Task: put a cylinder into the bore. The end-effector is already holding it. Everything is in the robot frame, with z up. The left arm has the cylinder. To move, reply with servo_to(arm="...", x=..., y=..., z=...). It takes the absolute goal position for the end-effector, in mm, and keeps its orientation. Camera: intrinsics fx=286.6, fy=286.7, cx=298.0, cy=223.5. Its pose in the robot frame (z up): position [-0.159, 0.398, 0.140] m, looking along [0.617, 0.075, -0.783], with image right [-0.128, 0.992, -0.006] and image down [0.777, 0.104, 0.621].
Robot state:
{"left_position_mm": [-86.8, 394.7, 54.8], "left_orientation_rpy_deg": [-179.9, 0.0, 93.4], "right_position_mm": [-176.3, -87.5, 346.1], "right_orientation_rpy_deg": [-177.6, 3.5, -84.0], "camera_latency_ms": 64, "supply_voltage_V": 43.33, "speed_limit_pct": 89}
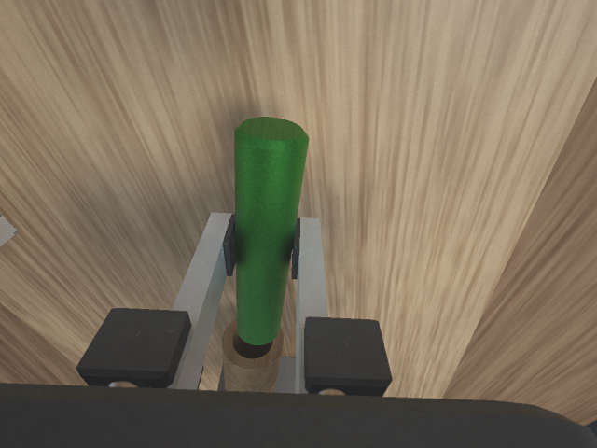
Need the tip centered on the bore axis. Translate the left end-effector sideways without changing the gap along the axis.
servo_to(arm="left", x=-86.8, y=392.0, z=48.7)
